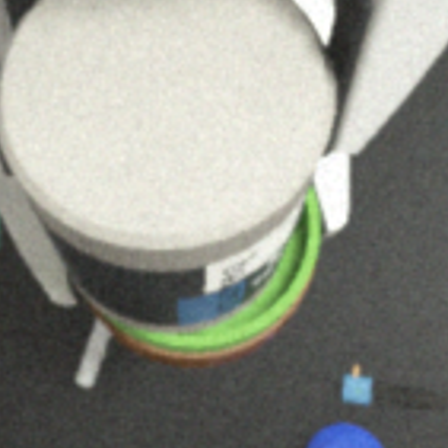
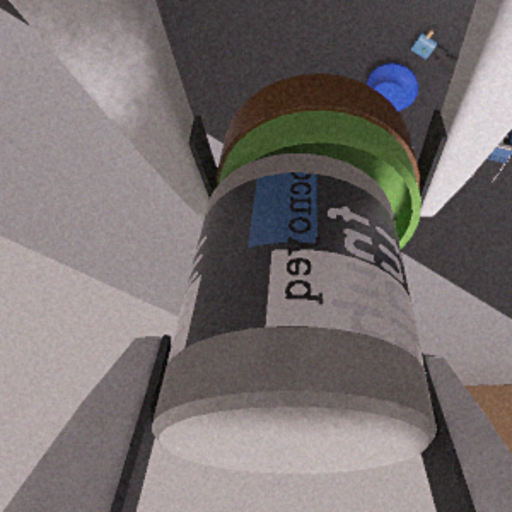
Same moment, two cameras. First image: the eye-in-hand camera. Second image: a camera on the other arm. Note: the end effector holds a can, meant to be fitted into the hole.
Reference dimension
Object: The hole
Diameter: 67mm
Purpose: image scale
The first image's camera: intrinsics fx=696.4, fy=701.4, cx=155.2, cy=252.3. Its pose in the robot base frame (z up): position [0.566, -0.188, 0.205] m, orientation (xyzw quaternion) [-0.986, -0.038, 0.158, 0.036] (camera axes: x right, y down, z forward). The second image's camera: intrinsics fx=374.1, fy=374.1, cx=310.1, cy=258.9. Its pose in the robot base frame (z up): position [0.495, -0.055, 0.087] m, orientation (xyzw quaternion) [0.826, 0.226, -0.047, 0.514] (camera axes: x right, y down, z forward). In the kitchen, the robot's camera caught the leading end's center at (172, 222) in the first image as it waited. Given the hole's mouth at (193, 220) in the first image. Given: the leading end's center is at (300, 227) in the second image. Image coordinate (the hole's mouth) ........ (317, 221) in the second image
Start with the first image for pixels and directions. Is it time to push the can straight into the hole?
No. Tilt the can's tail end 2.0 deg to the near side, pivoting on its leading end. Move the can 0.006 m right and 0.001 m to the far side. Then slide it straight in.
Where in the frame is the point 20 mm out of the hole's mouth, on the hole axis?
(193, 195)
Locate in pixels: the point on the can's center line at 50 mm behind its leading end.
(166, 137)
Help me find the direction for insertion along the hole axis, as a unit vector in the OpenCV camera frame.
[0.04, 0.29, 0.96]
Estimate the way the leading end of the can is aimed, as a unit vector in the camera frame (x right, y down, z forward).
[0.05, 0.33, 0.94]
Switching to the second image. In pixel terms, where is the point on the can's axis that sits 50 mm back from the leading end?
(297, 360)
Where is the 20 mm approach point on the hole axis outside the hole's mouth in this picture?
(318, 266)
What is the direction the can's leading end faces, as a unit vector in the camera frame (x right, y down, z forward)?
[0.00, -0.77, 0.63]
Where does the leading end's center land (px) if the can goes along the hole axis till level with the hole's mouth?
(300, 221)
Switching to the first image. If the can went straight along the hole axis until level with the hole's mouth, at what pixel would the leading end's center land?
(172, 226)
